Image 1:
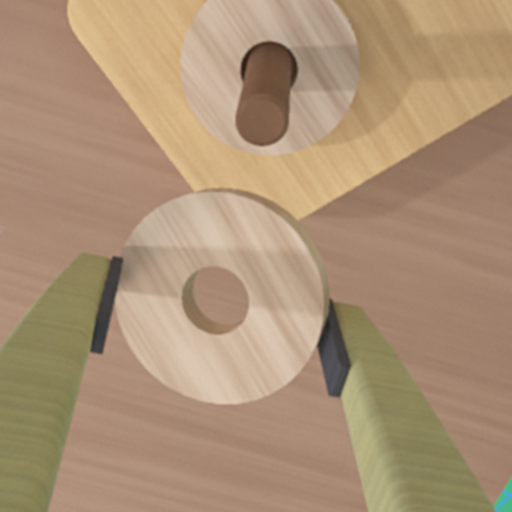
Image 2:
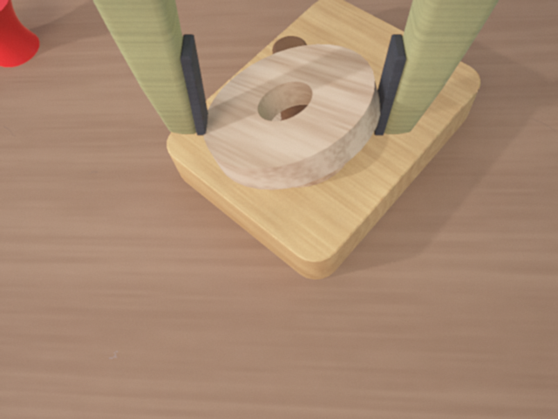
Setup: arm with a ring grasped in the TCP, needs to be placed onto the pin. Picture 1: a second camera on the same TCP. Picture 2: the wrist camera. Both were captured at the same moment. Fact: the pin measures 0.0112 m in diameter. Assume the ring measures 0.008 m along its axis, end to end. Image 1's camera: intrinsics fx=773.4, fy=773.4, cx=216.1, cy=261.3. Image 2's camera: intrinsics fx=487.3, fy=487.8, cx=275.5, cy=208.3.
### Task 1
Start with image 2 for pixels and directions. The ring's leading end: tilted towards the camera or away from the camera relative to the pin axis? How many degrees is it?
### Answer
Towards, 14 degrees
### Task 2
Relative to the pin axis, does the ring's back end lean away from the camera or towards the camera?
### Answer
Away
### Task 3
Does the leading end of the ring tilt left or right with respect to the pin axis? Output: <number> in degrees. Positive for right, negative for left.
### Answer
+14
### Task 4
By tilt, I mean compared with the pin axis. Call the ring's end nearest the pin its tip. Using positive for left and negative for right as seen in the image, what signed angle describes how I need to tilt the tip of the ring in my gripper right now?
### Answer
14°
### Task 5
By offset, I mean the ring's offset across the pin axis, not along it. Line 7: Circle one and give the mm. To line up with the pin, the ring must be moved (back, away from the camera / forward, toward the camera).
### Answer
Back, away from the camera, 35.9 mm
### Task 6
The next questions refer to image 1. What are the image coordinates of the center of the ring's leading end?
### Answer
(225, 291)
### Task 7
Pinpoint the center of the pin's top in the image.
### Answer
(261, 122)
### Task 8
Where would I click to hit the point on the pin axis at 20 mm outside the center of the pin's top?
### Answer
(257, 155)
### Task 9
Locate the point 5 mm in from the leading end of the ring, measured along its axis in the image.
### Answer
(218, 297)
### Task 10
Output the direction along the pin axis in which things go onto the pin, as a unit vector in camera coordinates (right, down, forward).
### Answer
[0.09, -0.47, 0.88]
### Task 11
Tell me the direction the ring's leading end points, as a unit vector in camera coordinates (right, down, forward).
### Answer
[0.29, -0.20, 0.94]
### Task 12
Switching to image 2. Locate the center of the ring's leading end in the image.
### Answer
(294, 123)
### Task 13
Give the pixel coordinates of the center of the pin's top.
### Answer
(289, 46)
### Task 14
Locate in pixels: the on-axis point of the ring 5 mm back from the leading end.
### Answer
(288, 109)
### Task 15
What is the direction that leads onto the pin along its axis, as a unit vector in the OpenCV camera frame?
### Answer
[0.09, 0.45, 0.89]
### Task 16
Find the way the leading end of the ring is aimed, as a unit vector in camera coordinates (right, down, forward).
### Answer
[0.34, 0.60, 0.72]
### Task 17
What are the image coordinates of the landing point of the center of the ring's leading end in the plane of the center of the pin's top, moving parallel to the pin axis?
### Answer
(296, 142)
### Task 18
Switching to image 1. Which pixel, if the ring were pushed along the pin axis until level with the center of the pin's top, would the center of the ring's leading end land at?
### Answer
(228, 272)
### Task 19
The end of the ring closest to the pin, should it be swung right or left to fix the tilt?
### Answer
It should be swung left.
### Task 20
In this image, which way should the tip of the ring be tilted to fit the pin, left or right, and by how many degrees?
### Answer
Left, 13 degrees
